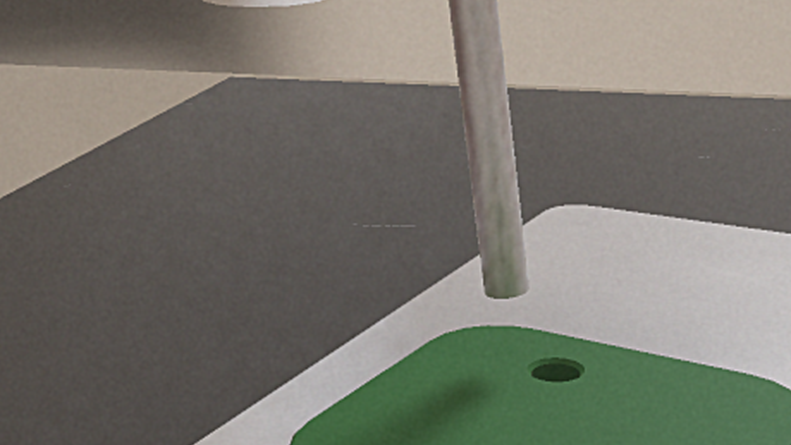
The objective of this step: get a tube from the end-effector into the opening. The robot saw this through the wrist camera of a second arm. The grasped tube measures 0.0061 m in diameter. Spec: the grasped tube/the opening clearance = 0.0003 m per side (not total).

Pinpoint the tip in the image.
(506, 290)
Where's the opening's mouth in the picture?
(555, 369)
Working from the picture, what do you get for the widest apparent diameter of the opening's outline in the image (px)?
49 px
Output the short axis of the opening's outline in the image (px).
21 px
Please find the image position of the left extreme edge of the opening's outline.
(531, 369)
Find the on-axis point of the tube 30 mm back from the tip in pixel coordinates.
(481, 73)
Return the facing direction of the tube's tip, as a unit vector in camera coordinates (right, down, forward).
[0.10, 0.94, 0.33]
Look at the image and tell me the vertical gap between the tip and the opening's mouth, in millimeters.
10.2 mm
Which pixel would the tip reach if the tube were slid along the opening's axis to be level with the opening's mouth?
(506, 359)
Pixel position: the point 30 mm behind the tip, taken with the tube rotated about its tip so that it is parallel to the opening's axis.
(507, 72)
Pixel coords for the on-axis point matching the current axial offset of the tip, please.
(556, 299)
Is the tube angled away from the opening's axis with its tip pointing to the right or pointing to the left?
right
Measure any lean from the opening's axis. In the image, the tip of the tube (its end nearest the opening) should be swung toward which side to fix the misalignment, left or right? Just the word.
left
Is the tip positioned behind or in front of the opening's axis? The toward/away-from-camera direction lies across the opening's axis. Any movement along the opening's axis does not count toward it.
behind
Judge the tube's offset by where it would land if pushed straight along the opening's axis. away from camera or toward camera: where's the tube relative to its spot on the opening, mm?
away from camera, 3.3 mm
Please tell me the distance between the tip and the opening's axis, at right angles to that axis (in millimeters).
7.5 mm
